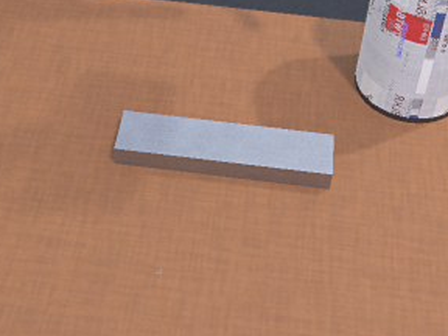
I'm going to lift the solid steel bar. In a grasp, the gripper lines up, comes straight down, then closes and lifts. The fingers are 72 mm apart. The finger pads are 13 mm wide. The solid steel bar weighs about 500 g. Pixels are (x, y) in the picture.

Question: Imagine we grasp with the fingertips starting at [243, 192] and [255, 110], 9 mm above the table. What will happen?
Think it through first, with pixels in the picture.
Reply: Way in: clear.
The fingers overlap it by 5 mm from their tips.
Width at the pads: 33 mm
Once gripped, the pads press on it head-on.
Weight: about 500 g
Center of mass: [224, 149], 16 mm horizontally from the middle of where it's gripped
The pads can hold that.
Answer: It's held firmly, and lifts cleanly.
